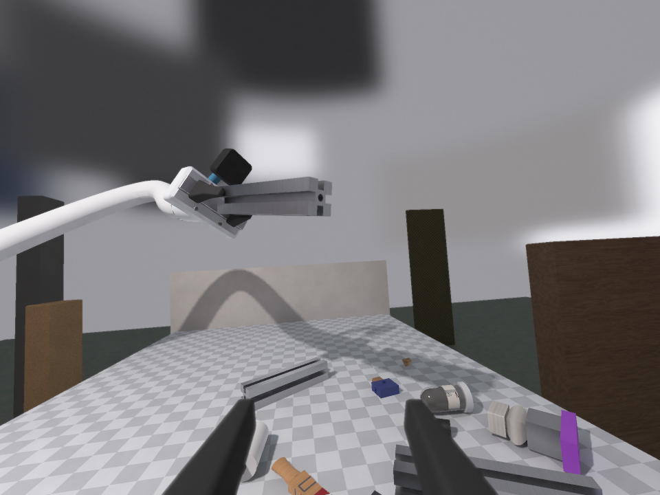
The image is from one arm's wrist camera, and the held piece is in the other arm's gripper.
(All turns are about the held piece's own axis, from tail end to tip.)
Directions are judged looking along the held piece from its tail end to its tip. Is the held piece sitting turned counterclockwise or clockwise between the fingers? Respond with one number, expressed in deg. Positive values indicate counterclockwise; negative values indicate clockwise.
-30.8
